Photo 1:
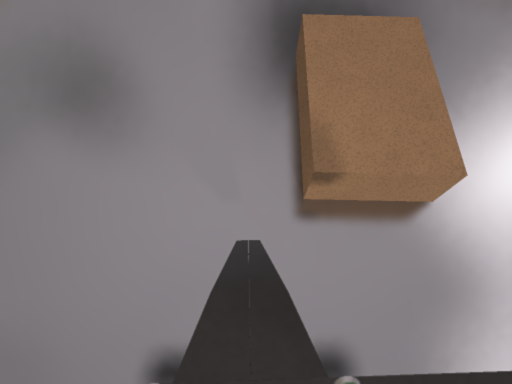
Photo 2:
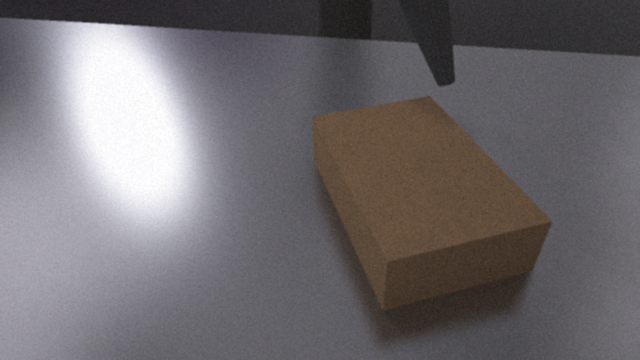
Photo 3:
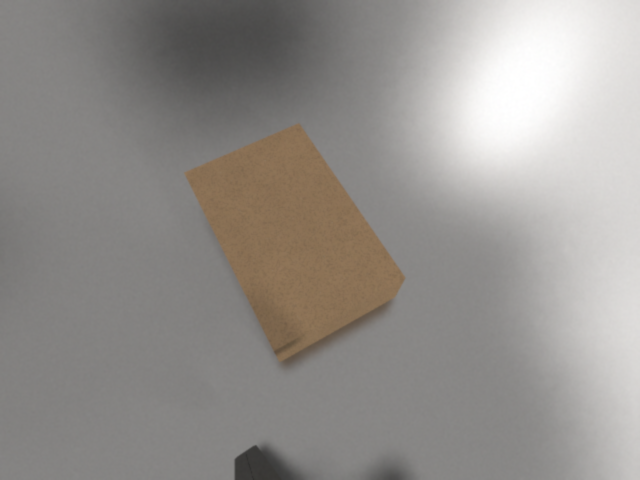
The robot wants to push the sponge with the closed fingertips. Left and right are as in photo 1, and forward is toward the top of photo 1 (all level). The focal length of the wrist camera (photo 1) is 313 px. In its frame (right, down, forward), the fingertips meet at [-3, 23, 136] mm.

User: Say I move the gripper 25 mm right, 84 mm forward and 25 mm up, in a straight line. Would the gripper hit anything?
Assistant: No.

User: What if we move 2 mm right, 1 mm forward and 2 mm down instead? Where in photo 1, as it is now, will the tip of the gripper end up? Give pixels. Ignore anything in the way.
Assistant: [253, 243]

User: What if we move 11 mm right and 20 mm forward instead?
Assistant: [272, 200]

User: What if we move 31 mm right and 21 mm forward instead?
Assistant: [315, 199]
